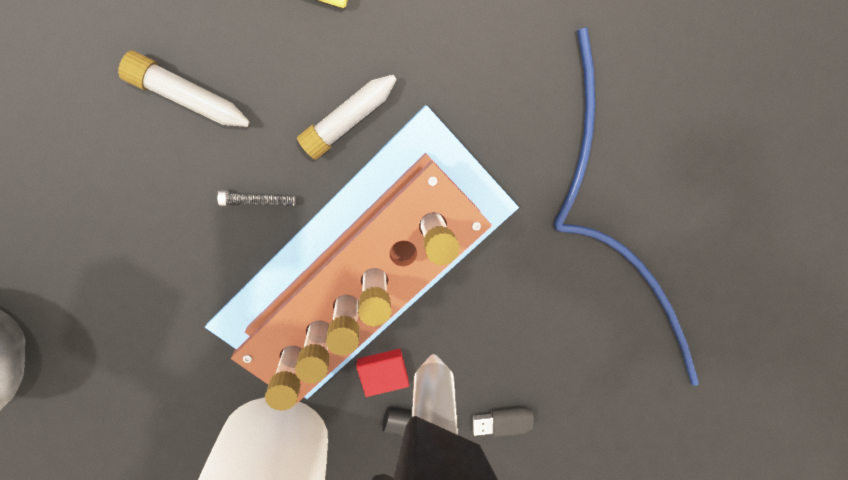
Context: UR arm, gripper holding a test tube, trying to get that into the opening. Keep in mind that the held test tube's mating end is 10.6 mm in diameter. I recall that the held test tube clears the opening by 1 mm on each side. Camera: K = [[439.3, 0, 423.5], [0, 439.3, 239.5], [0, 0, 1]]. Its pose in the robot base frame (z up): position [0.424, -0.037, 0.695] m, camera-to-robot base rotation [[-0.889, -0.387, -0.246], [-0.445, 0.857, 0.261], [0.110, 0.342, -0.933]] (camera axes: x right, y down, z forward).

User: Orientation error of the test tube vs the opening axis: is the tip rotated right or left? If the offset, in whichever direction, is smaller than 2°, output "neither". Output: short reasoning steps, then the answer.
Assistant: Tip at (433, 358)
20 mm back along its center line: (434, 405)
If it were straight, that would be at (444, 405)
The difference has a component of 9.8 px left
At about 4.02 px/mm, that's 9.8 / 4.02 = 2.4 mm
Its back end leans asin(2.4 / 20) = 7° that way, so its tip points right
=> right
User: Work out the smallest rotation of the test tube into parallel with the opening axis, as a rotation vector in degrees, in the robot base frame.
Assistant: [3, -7, 0]
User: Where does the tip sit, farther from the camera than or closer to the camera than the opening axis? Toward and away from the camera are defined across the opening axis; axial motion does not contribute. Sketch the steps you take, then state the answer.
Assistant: Tip at (433, 358), opening at (403, 253)
Gap along the axis ≈ 77.7 mm
Pushed straight in, it lands at (411, 257)
Its miss has a component of 5.5 px farther from the camera
Scale that way ≈ 2.03 px/mm
Offset = 5.5 / 2.03 = 2.7 mm
=> farther
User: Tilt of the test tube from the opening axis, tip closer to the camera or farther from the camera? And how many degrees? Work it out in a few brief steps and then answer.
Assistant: Tip at (433, 358)
20 mm back along its center line: (434, 405)
If it were straight, that would be at (444, 405)
The difference has a component of 2.0 px closer to the camera
At about 3.21 px/mm, that's 2.0 / 3.21 = 0.6 mm
Its back end leans asin(0.6 / 20) = 2° that way, so its tip points farther from the camera
=> farther, 2°
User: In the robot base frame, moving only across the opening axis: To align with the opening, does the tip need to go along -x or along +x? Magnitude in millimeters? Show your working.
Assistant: Move right ≈ -3.3 mm, along [-0.81, -0.59, 0.00]
Move farther from the camera ≈ -2.7 mm, along [-0.59, 0.81, 0.00]
x: -3.3 × -0.81 + -2.7 × -0.59 = 4.3 mm
=> +x, 4.3 mm
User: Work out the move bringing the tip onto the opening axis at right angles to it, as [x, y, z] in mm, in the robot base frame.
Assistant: [4.3, -0.2, 0.0]
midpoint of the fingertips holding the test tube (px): (423, 462)
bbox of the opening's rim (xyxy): [389, 240, 417, 266]
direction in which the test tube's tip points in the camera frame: [0.02, -0.33, 0.94]
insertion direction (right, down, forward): [-0.11, -0.34, 0.93]
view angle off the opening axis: 22°
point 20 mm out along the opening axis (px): (406, 271)
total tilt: 7°
